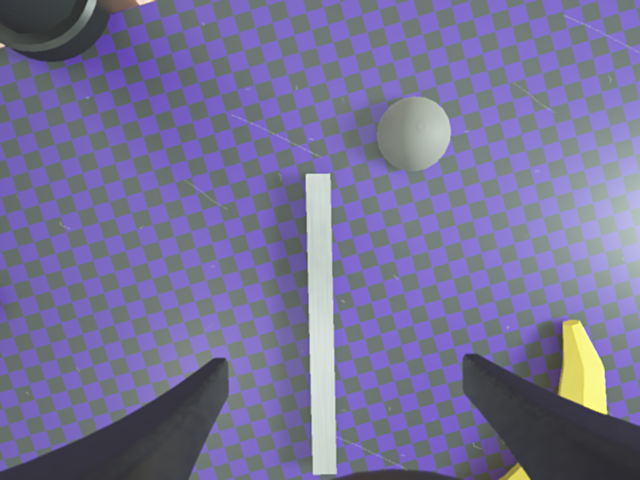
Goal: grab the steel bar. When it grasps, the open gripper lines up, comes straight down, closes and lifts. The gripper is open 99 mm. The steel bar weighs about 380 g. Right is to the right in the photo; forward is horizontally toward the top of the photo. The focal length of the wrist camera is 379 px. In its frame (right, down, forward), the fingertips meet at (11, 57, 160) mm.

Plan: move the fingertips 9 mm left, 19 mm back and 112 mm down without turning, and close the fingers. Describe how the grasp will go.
It's held firmly, and lifts cleanly.

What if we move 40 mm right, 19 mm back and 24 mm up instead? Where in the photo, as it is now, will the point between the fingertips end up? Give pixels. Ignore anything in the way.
(459, 453)
